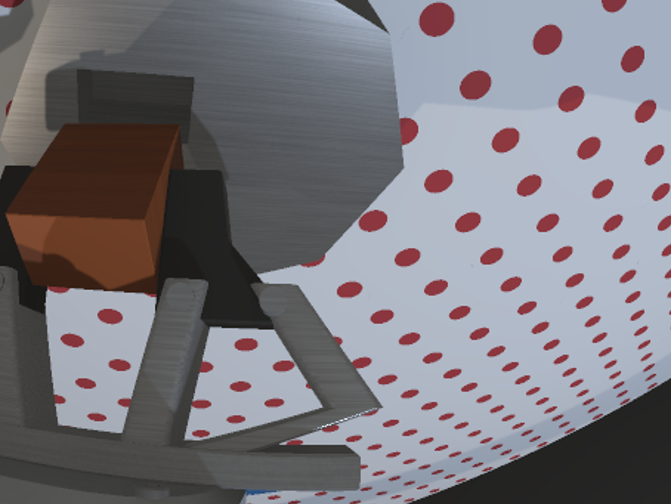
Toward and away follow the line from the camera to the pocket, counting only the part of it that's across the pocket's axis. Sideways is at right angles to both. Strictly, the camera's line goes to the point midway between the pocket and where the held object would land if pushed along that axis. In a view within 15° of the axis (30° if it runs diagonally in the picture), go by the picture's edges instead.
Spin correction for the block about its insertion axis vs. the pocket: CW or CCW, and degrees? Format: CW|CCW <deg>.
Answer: CW 9
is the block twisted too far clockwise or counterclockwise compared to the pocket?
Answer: counterclockwise
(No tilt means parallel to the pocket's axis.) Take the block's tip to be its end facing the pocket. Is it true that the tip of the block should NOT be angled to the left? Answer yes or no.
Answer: no
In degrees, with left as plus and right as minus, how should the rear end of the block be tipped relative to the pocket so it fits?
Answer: -9°
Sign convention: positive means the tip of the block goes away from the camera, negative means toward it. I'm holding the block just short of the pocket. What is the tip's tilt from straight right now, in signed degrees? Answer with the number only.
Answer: 2
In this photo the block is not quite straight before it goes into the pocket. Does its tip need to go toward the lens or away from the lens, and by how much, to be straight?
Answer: Toward the lens, 2°
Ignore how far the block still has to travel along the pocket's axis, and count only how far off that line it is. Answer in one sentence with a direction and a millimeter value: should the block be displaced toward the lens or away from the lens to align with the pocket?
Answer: It should be displaced 4.4 mm toward the lens.
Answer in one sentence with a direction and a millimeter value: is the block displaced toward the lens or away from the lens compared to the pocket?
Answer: It is displaced 4.4 mm away from the lens.
